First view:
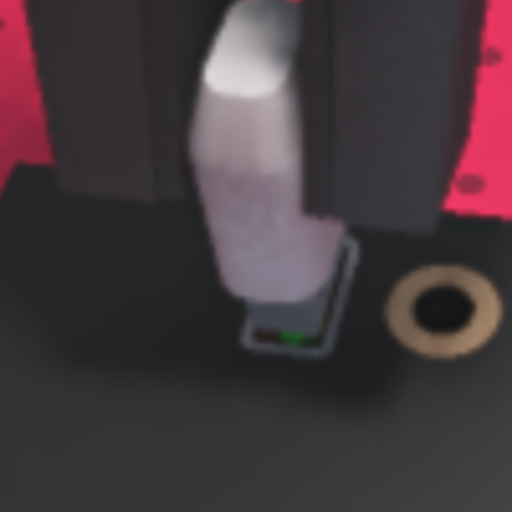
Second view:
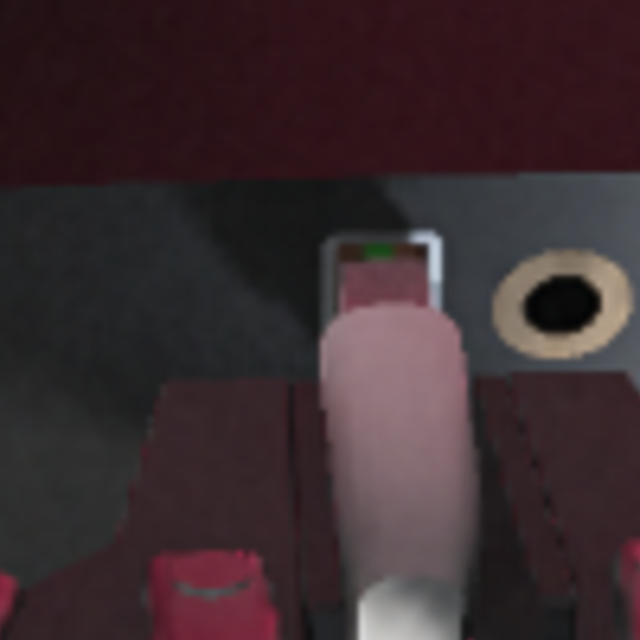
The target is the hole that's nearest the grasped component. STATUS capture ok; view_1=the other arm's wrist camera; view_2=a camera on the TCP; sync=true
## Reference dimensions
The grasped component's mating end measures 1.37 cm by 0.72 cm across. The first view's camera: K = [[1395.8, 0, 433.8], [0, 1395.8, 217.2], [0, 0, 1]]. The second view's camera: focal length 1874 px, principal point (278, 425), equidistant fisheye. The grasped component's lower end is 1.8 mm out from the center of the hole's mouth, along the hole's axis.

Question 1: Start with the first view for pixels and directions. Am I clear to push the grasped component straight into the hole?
Yes. It's lined up and straight, so guide it straight in.
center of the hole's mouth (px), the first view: (301, 292)
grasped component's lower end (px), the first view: (299, 281)
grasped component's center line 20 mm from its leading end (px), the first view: (276, 152)
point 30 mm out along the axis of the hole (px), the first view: (267, 90)
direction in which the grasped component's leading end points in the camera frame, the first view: [0.04, 0.65, 0.76]
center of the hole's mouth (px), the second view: (380, 309)
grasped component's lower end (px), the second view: (381, 322)
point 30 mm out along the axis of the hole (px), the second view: (406, 579)
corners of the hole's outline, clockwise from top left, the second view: (335, 244), (429, 242), (423, 370), (334, 373)
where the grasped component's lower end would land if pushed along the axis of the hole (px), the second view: (380, 308)
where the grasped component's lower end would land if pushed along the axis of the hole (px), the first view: (301, 291)

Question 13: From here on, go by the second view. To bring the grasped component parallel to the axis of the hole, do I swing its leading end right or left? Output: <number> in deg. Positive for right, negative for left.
0
